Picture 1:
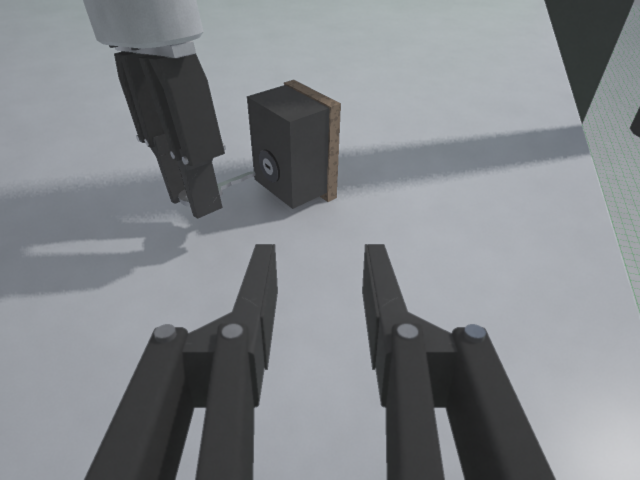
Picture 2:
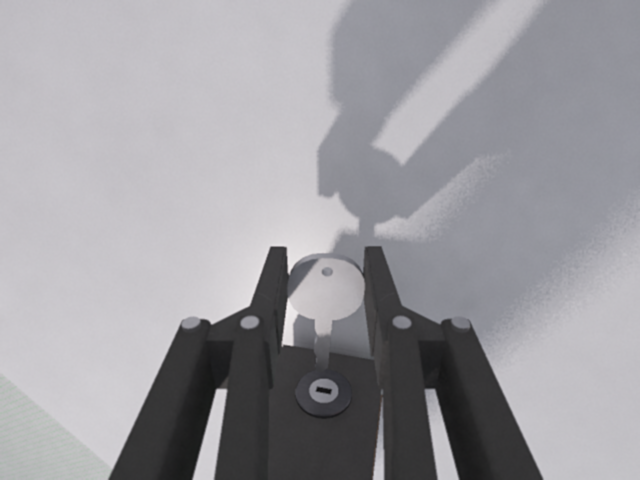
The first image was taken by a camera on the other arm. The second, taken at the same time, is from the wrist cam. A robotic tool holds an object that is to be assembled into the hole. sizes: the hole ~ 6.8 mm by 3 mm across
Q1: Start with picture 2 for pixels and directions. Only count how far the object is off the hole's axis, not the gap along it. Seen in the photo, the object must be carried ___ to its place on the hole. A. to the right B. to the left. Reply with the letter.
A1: A

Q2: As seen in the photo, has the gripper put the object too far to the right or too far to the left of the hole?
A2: It has put it too far to the left.

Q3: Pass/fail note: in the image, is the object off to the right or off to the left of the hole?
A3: Off to the left

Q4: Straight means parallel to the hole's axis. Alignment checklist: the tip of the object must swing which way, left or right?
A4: right

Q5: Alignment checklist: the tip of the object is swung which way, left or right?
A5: left

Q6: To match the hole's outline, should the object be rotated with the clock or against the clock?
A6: with

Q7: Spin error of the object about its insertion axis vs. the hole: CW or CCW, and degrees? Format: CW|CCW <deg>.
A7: CCW 12.1

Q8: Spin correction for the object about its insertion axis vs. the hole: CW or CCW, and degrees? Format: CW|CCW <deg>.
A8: CW 12.1
